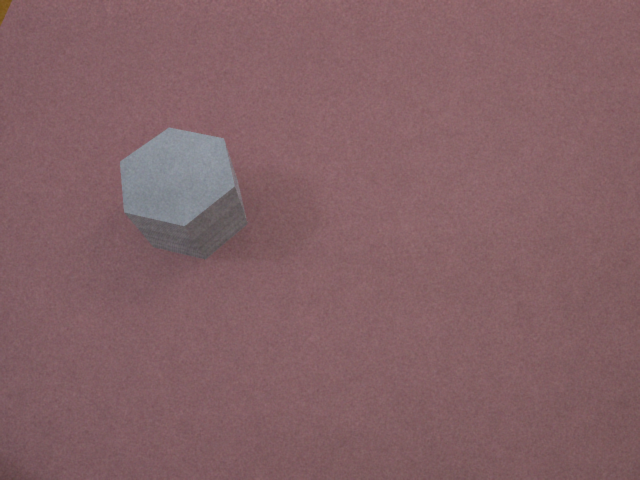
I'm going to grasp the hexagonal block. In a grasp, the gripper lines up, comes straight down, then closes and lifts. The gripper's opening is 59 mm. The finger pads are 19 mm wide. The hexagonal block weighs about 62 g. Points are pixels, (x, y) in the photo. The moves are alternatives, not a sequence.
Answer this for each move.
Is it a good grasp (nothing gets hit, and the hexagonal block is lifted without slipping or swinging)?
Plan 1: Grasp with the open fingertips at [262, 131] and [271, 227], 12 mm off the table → No
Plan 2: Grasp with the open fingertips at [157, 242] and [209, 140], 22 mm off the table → Yes
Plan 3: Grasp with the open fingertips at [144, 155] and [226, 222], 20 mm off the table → Yes
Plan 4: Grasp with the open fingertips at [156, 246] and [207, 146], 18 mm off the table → Yes
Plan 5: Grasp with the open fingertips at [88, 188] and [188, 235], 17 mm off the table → No
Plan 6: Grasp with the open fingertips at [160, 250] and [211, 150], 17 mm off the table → Yes
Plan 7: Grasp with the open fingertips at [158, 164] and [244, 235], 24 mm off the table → No
